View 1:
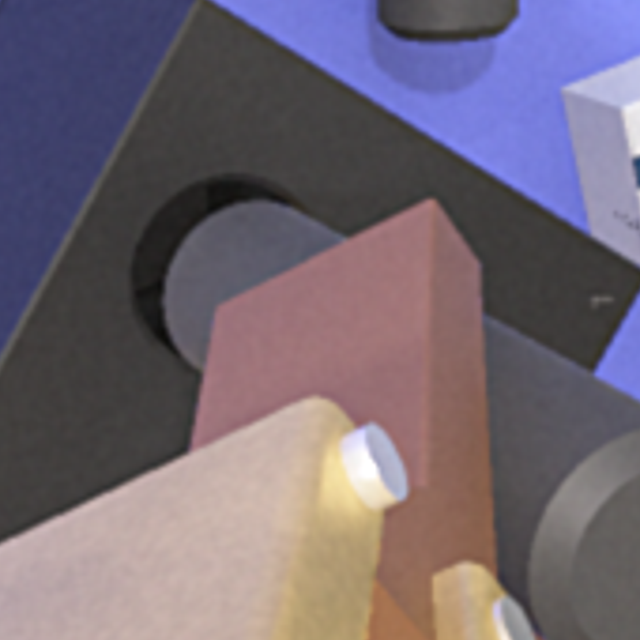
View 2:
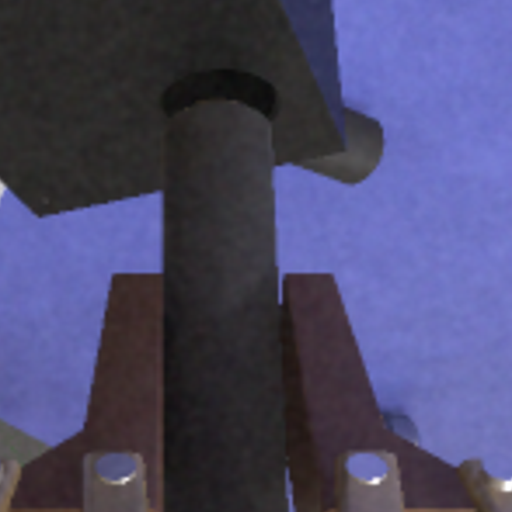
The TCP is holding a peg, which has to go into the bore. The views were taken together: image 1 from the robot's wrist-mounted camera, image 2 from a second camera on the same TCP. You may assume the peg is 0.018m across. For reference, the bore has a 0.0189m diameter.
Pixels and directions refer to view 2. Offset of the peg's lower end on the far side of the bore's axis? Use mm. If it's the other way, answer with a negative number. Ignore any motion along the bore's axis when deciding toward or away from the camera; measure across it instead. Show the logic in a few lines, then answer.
View 2: tip at (216, 123), bore at (218, 107)
View 1: tip at (243, 287), bore at (228, 276)
Let g be the gap along the axis, d the offset away from view 2's camera, and s the offset to the right in view 2
s ≈ -0.4 mm
In view 2 it looks 2.6 mm out along the axis: 0.82 g + 0.57 d = 2.6
In view 1 it looks 0.1 mm across the axis (down is positive): -0.98 d - 0.22 s = 0.1
Solving: g = 3.2 mm, d = 0.0 mm
Answer: 0.0
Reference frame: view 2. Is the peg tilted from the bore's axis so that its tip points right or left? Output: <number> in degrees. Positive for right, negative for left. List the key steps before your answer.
Tip at (216, 123)
50 mm back along its center line: (223, 408)
If it were straight, that would be at (229, 407)
The difference has a component of 6.3 px left
At about 6.81 px/mm, that's 6.3 / 6.81 = 0.9 mm
Its rear end leans asin(0.9 / 50) = 1° that way, so its tip points right
Answer: +1
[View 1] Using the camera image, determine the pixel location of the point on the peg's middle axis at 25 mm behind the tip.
(356, 362)
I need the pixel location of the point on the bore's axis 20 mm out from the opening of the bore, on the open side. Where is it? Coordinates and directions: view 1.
(310, 330)
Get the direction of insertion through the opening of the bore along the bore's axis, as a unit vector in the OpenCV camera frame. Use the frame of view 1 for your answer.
[-0.43, -0.31, 0.85]
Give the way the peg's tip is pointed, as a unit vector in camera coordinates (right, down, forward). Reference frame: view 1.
[-0.45, -0.31, 0.84]
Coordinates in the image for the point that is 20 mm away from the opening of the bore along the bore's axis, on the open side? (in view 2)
(223, 211)
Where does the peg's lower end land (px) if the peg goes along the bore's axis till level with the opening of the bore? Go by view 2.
(216, 107)
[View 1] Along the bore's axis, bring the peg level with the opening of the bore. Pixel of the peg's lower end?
(230, 279)
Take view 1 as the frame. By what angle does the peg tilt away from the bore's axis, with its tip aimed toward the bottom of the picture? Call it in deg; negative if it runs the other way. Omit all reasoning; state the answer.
-1
